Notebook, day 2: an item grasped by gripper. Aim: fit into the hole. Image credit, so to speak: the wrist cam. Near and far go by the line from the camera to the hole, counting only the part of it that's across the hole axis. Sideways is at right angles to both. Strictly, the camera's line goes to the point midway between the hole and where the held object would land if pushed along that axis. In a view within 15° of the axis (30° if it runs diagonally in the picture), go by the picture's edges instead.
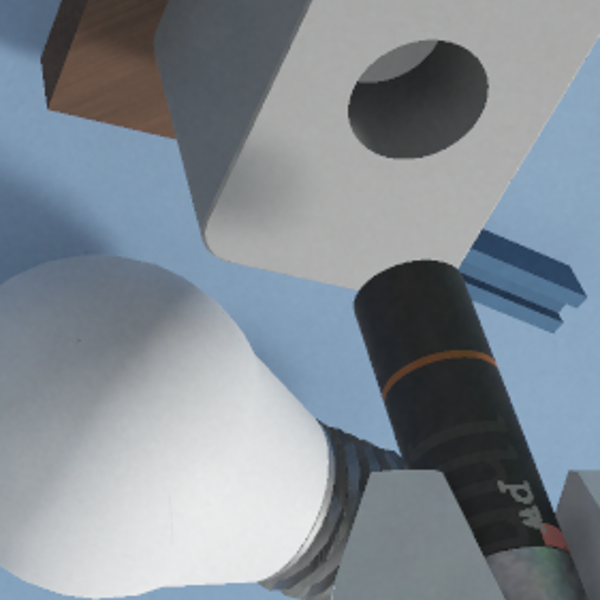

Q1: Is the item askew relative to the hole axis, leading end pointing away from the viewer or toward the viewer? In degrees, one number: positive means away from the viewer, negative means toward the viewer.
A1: -13
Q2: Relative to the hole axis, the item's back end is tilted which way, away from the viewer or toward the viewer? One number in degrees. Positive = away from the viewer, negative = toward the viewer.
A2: 13
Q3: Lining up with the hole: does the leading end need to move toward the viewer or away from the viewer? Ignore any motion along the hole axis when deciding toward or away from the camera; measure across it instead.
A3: Toward
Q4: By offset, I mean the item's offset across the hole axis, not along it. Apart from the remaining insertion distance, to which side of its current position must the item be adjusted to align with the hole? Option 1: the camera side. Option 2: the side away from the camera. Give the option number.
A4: 1
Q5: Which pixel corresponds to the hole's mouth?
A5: (417, 101)
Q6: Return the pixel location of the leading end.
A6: (407, 292)
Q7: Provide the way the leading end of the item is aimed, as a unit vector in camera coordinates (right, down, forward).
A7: [-0.08, -0.78, 0.62]
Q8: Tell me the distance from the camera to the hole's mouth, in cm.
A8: 15.2 cm
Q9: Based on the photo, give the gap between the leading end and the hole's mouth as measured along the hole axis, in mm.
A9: 10.0
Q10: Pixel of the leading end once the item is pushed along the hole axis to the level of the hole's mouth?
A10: (381, 230)
